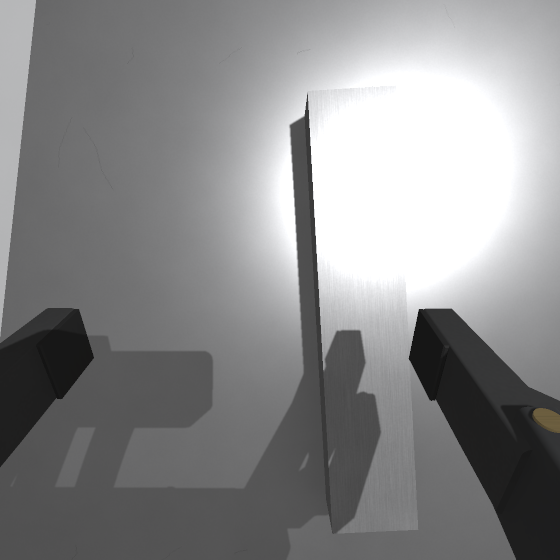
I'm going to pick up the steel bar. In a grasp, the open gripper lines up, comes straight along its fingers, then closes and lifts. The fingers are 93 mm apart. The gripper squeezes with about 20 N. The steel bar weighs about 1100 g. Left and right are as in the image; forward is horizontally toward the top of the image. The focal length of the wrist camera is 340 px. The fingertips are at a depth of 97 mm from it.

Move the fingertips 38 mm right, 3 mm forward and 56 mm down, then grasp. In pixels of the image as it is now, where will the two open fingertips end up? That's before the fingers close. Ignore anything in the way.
(244, 304) and (451, 304)

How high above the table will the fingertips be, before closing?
9 mm

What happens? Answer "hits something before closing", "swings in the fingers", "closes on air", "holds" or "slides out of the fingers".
holds

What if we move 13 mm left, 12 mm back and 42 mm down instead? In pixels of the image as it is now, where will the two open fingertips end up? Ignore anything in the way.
(116, 344) and (342, 344)

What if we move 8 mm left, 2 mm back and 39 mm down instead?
(124, 320) and (356, 320)
